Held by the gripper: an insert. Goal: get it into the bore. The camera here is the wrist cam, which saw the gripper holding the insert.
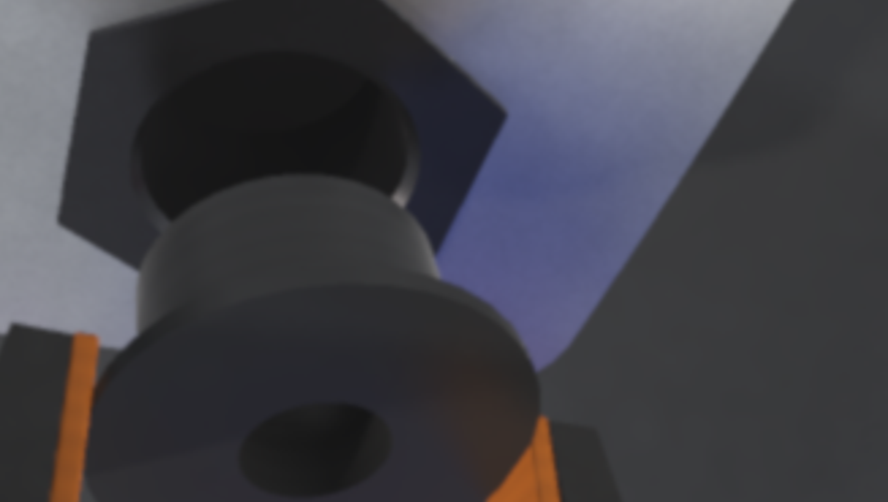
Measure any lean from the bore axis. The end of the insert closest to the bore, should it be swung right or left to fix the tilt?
It should be swung right.

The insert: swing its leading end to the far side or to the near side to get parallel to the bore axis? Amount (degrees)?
3° to the near side
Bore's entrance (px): [275, 168]
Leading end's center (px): [286, 294]
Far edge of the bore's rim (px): [284, 262]
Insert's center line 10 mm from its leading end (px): [300, 371]
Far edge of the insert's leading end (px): [295, 390]
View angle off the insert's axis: 45°
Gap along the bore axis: 18 mm
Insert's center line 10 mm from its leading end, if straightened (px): [293, 375]
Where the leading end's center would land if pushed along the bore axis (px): [275, 169]
